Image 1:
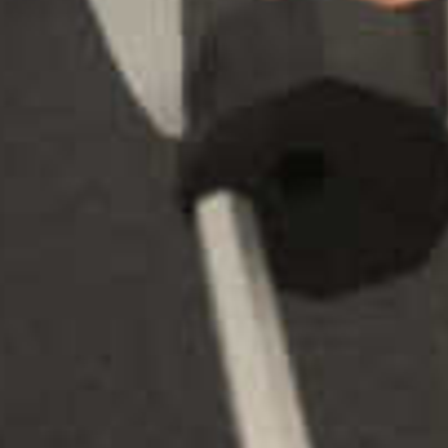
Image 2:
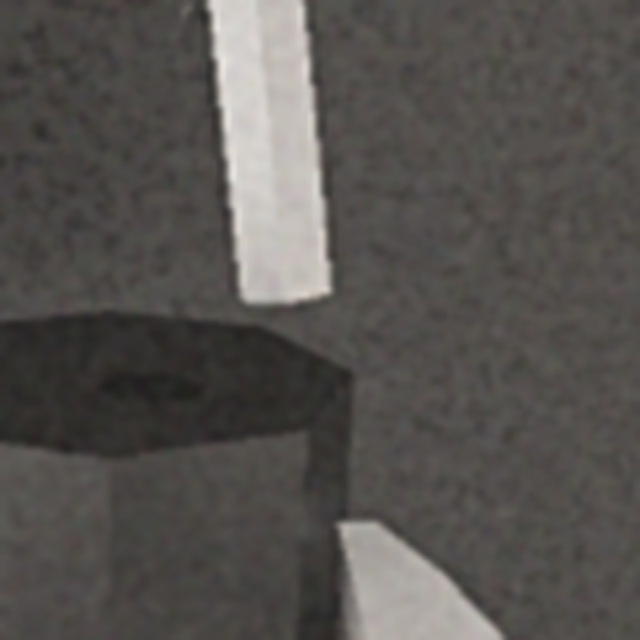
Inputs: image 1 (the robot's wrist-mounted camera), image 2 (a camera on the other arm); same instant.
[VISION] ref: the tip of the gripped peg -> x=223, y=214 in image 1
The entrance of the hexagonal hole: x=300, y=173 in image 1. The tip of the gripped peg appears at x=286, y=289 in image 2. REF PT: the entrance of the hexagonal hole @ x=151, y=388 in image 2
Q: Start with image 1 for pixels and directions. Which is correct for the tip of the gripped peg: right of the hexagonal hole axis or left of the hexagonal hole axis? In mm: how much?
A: left, 11.4 mm
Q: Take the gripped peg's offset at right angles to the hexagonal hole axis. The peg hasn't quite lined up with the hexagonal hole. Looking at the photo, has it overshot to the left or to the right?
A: It has overshot to the left.
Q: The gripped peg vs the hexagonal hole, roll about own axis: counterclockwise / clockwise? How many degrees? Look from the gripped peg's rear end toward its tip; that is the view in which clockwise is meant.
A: counterclockwise, 22°
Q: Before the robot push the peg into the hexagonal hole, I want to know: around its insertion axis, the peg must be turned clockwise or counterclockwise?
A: Clockwise
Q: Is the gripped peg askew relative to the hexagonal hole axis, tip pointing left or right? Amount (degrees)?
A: left, 7°
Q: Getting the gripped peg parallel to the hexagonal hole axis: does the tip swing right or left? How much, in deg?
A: right, 7°
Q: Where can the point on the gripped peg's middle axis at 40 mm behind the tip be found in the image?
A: x=269, y=431
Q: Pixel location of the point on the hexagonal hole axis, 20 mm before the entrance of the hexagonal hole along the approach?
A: x=309, y=264
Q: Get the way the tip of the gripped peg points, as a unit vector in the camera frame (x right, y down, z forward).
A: [-0.19, -0.72, 0.67]
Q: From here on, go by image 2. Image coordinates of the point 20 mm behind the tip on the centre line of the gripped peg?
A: x=263, y=55
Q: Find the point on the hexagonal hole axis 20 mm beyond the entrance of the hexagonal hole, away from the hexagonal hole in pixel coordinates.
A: x=153, y=158
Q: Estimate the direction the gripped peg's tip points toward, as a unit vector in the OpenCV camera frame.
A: [0.12, 0.96, 0.25]
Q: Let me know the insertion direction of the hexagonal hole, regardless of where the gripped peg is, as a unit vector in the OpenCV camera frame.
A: [0.00, 0.97, 0.26]
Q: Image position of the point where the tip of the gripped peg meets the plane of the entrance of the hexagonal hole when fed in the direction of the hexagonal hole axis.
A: x=282, y=388
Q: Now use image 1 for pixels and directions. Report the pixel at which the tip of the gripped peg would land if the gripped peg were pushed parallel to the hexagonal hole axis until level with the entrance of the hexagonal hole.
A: x=222, y=176
